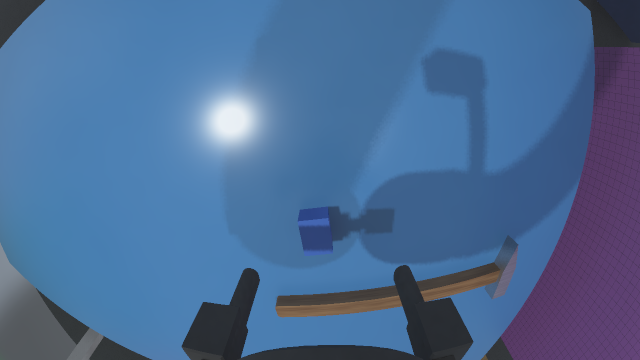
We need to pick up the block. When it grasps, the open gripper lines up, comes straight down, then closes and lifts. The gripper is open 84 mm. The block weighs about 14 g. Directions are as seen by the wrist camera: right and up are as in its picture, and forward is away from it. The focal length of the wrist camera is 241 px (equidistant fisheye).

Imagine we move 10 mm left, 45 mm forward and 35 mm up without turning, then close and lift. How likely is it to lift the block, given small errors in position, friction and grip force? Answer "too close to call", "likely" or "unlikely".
too close to call

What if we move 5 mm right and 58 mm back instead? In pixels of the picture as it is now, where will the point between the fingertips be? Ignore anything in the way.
(343, 332)

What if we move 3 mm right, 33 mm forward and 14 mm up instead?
(330, 242)

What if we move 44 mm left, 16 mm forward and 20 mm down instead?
(263, 292)

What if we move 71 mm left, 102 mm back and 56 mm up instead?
(63, 194)
